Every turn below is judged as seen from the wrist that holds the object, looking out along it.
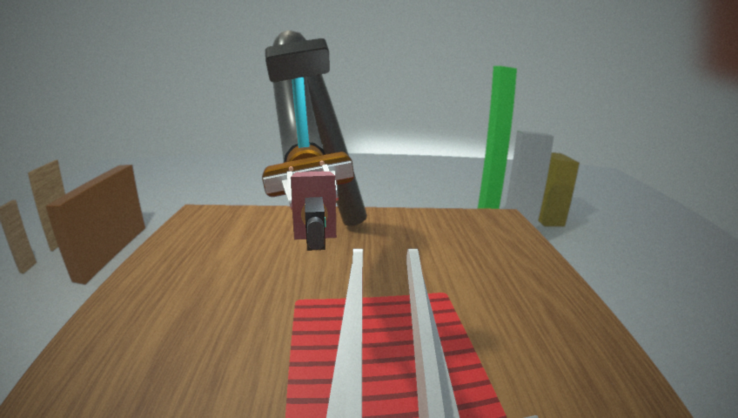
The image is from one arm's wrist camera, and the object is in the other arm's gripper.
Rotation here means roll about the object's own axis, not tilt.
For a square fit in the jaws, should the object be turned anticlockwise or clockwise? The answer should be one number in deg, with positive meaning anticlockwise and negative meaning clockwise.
-8
